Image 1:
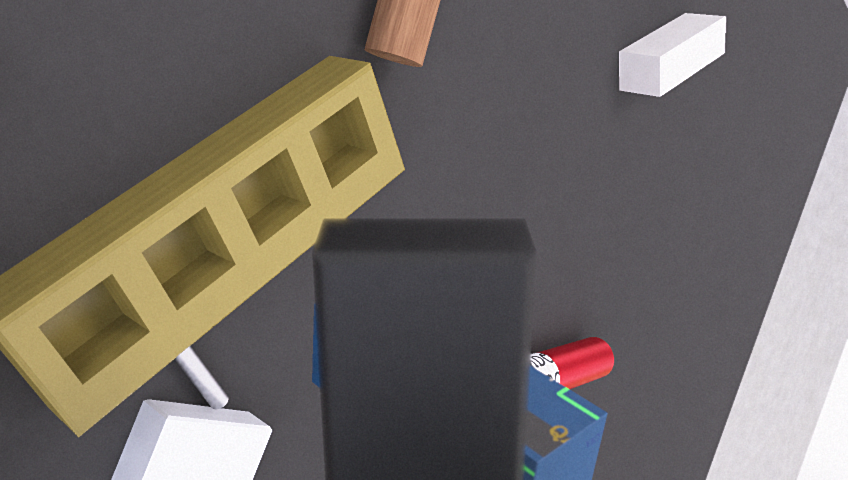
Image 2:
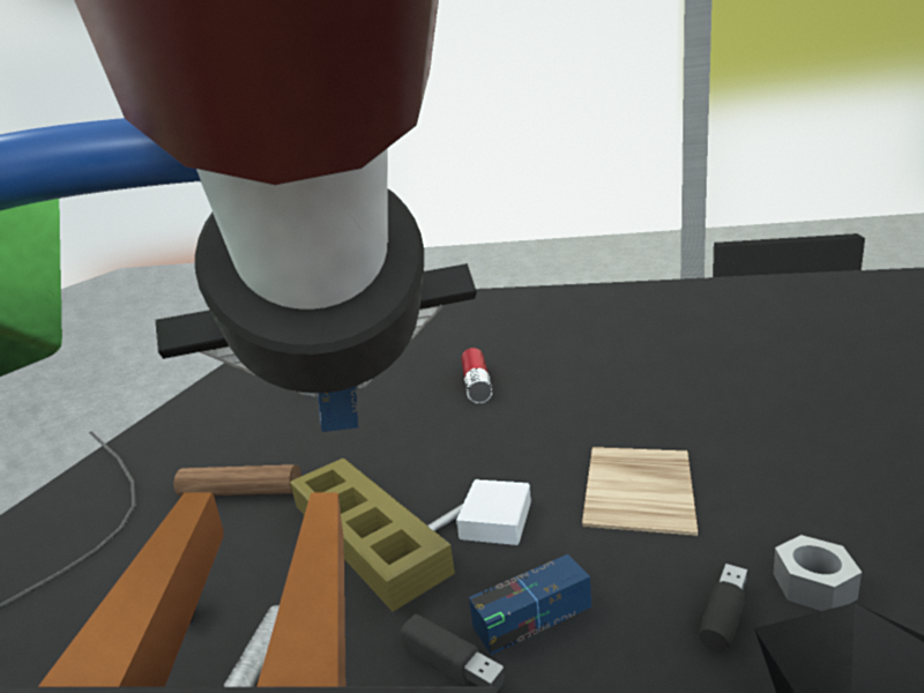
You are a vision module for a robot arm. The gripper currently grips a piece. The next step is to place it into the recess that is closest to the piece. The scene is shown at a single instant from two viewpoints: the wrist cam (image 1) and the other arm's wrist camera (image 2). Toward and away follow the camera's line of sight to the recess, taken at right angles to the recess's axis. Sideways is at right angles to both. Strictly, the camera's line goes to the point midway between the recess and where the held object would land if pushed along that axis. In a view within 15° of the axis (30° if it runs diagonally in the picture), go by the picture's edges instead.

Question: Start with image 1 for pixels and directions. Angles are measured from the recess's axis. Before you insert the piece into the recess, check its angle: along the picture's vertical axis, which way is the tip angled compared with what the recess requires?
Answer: Up

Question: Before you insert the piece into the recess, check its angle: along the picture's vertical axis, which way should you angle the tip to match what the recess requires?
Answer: Down

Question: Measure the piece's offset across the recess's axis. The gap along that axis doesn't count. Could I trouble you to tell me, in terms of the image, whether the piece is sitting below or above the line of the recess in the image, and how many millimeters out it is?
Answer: Above, 2 mm

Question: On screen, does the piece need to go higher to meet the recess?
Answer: No

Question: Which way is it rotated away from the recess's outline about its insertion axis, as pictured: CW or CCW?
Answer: CW

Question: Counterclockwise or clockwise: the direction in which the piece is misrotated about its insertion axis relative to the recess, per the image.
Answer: clockwise

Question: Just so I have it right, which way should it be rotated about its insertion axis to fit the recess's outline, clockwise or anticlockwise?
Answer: Anticlockwise

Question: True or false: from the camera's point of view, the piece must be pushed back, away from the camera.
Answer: True

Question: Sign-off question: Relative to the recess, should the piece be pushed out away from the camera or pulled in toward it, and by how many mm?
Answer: Out away from the camera, 4 mm

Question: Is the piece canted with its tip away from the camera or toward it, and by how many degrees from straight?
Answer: Tip toward the camera, 3°

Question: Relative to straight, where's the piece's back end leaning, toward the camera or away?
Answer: It's leaning away from the camera.

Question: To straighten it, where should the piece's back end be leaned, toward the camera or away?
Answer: It should be leaned toward the camera.
